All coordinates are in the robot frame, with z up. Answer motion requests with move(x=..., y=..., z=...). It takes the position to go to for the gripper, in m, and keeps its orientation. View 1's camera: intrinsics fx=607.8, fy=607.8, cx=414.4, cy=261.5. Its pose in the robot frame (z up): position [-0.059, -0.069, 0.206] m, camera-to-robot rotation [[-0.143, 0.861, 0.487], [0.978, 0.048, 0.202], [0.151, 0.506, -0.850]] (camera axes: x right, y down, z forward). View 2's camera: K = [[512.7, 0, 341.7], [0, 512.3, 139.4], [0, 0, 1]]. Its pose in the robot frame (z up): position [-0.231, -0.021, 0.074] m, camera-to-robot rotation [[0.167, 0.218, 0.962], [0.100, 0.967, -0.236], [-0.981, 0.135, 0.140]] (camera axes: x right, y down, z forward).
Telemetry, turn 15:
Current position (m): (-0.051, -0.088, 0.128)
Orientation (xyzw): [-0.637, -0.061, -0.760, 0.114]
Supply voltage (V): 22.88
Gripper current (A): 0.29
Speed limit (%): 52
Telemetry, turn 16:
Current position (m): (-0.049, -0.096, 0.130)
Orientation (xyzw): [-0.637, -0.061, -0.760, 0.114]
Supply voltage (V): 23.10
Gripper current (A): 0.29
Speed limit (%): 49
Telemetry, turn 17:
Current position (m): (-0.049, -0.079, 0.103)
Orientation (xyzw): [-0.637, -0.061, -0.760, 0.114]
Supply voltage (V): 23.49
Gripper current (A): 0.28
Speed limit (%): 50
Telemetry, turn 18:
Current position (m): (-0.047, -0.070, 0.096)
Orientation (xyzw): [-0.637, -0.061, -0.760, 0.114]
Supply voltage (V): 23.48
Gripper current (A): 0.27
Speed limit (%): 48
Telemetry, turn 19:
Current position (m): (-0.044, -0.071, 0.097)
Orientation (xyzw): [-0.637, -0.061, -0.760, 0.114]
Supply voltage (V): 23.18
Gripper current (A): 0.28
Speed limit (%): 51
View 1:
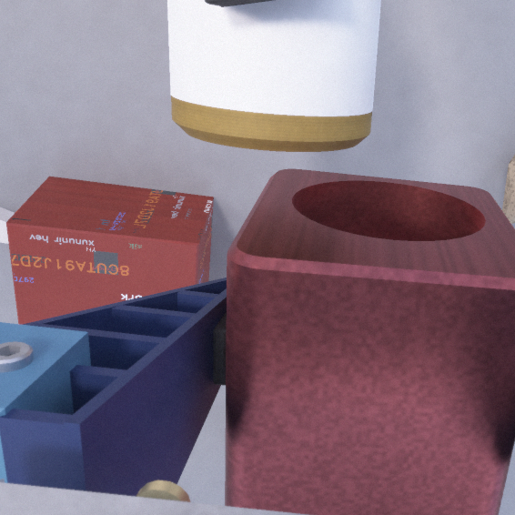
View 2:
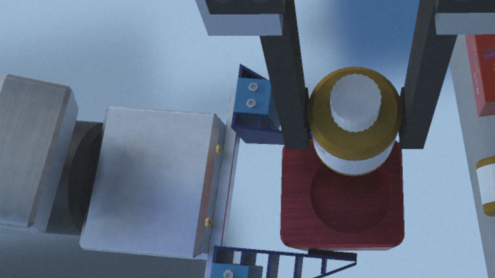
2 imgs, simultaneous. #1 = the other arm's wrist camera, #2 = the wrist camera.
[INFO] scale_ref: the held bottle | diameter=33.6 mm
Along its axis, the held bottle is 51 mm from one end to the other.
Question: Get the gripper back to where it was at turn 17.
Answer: move(x=-0.049, y=-0.079, z=0.103)
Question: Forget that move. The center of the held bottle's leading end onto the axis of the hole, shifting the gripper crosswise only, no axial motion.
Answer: move(x=-0.044, y=-0.050, z=0.100)
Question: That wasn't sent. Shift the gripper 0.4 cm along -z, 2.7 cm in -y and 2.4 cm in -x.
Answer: move(x=-0.068, y=-0.098, z=0.093)
